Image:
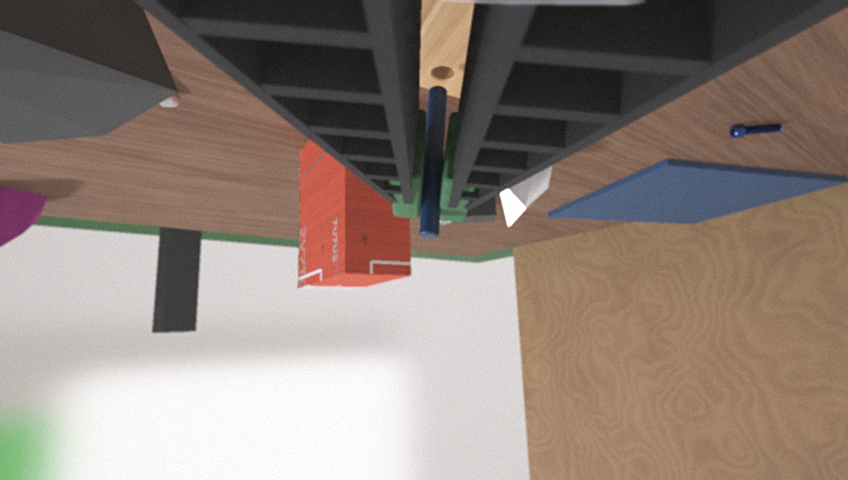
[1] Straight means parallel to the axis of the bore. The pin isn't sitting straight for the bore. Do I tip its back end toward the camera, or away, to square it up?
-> Away

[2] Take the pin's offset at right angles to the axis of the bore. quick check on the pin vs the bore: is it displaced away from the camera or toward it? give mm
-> toward the camera, 3.2 mm

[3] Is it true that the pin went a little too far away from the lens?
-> No

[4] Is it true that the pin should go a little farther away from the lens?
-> Yes

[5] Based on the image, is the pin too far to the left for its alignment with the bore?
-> Yes
